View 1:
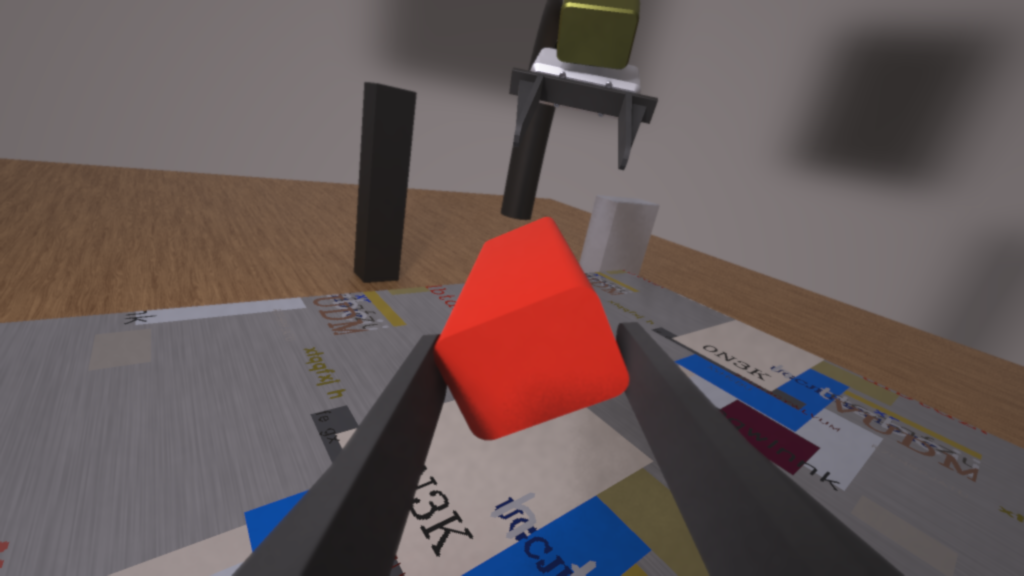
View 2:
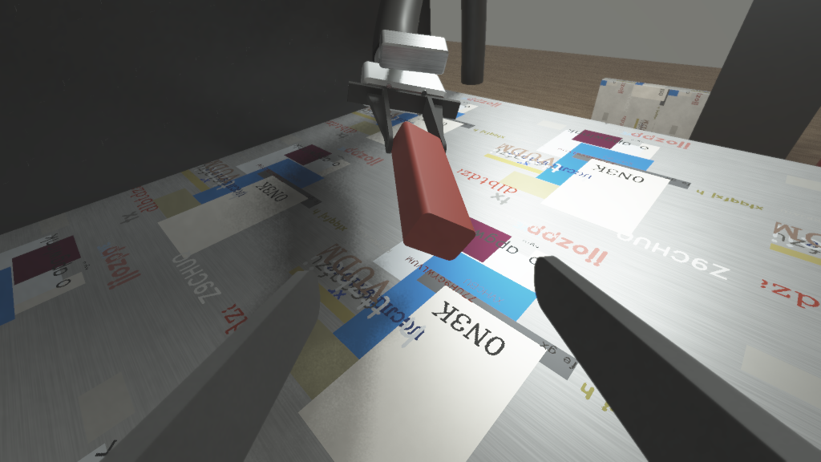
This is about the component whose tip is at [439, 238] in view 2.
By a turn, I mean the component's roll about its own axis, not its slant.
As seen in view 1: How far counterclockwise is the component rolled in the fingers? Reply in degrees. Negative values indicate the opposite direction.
19
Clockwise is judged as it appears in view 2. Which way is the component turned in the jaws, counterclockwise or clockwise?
clockwise
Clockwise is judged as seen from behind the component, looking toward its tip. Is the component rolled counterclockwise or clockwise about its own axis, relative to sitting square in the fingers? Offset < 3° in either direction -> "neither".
counterclockwise
